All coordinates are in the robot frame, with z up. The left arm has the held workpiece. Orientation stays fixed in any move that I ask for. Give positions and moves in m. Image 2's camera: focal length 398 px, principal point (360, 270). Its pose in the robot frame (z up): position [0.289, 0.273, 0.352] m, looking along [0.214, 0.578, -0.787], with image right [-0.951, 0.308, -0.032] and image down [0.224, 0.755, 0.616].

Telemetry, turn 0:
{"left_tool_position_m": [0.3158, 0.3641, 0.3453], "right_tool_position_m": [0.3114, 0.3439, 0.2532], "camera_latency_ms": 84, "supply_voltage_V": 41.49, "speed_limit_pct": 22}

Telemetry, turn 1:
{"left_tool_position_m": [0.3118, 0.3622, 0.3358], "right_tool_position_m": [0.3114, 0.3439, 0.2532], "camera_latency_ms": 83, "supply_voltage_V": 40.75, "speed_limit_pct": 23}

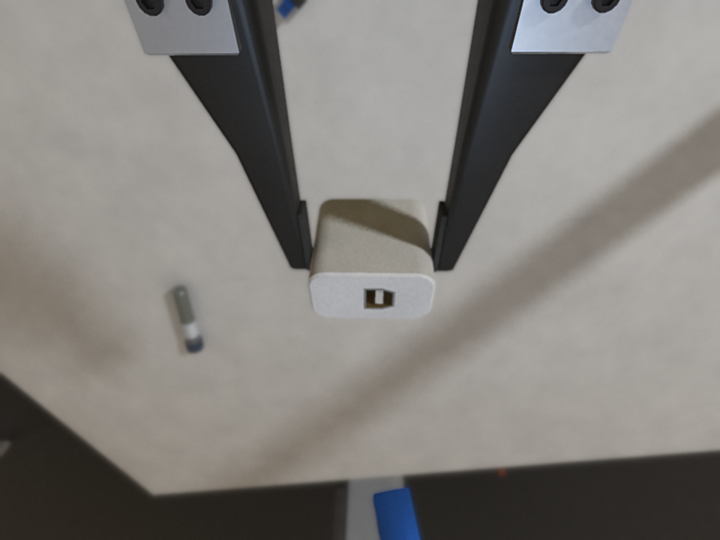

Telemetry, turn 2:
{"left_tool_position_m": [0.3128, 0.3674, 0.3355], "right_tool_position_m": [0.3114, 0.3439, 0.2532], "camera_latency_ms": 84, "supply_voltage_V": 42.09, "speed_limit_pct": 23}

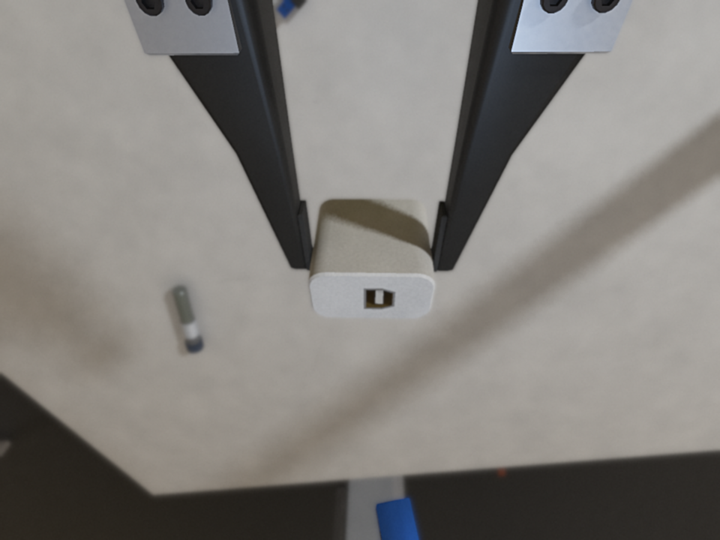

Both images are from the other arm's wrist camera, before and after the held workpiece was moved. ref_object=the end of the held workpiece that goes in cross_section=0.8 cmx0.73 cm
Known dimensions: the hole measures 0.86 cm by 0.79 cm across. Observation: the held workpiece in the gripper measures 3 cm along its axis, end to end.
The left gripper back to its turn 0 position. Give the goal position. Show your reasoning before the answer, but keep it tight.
Now at [0.3128, 0.3674, 0.3355]
Move by [0.0030, -0.0033, 0.0098]
x: 0.3128 + 0.0030 = 0.3158
y: 0.3674 - 0.0033 = 0.3641
z: 0.3355 + 0.0098 = 0.3453
So: [0.3158, 0.3641, 0.3453]
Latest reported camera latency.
84 ms
